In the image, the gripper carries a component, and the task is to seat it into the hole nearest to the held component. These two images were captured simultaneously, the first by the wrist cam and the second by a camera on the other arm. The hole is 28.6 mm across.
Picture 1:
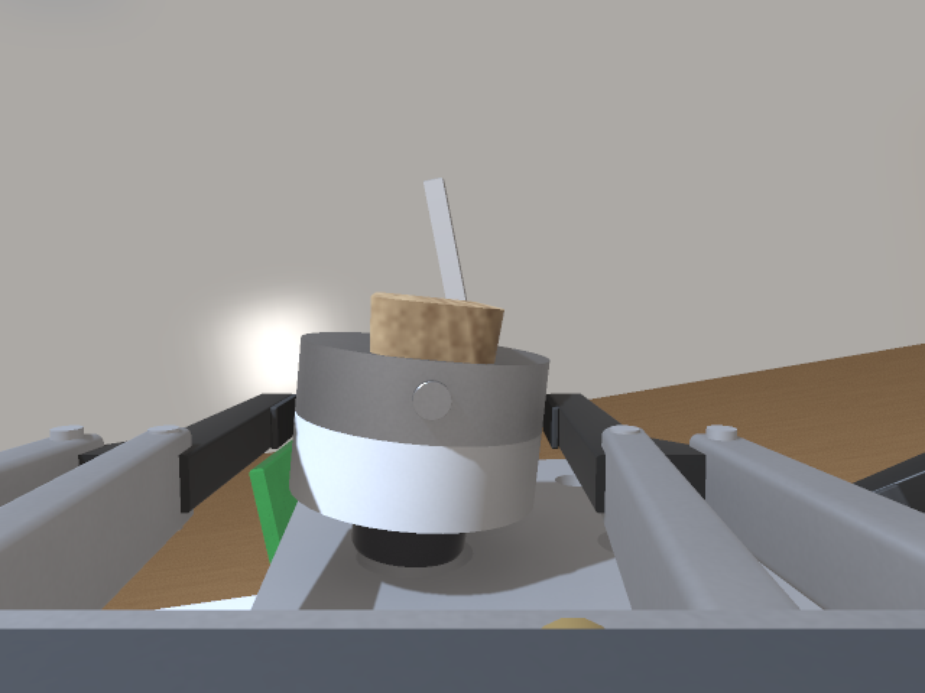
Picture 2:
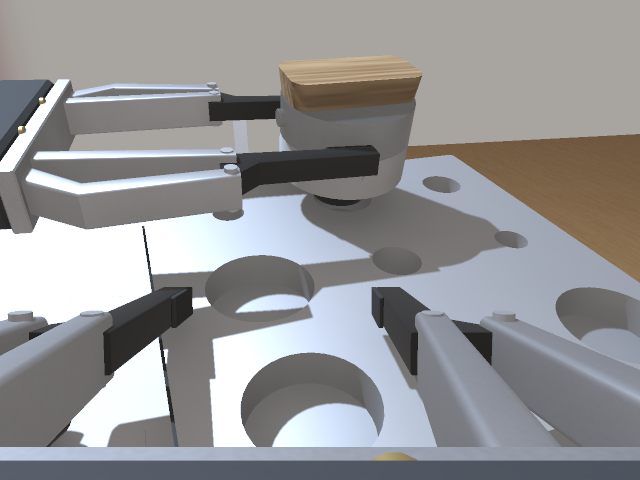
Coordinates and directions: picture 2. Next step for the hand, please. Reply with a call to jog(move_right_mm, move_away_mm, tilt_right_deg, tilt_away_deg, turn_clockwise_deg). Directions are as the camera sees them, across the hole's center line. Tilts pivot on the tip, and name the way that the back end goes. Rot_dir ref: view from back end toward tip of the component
jog(2.5, -0.8, -2, 6, 0)
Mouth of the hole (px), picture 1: (415, 552)
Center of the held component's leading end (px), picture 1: (408, 544)
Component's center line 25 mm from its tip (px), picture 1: (417, 443)
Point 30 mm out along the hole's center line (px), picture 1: (414, 432)
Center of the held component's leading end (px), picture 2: (338, 191)
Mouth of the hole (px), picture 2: (342, 197)
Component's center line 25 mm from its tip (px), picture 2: (343, 144)
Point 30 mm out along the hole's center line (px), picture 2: (347, 139)
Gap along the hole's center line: 3 mm
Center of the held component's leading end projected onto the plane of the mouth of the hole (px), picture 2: (337, 196)
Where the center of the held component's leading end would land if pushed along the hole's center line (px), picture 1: (408, 556)
